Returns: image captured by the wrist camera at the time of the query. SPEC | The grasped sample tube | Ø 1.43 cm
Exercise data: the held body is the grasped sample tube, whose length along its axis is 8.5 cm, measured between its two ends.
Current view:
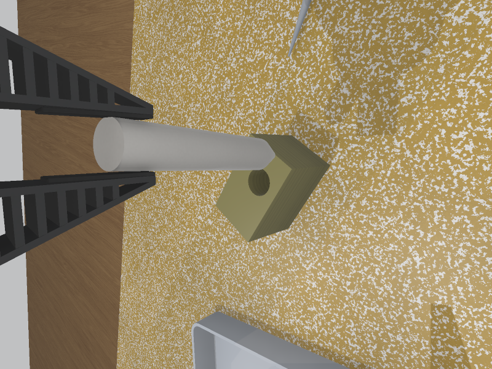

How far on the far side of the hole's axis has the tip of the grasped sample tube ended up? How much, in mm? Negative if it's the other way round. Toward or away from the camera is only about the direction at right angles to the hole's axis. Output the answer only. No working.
-15.9

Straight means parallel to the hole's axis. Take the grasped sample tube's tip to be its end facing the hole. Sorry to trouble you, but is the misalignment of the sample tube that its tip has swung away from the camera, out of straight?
Yes

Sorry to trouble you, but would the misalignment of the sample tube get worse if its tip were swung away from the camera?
Yes

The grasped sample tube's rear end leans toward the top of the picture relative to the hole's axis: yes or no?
yes

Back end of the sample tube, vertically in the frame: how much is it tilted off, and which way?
2°, up

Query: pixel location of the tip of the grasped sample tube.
(272, 155)

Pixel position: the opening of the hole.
(258, 182)

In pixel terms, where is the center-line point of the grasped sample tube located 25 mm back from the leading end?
(242, 153)

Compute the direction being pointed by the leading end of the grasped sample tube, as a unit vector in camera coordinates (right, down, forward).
[0.57, -0.04, 0.82]

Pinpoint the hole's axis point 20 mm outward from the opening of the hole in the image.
(232, 185)

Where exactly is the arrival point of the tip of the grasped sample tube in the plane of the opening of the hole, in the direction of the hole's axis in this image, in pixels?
(280, 154)
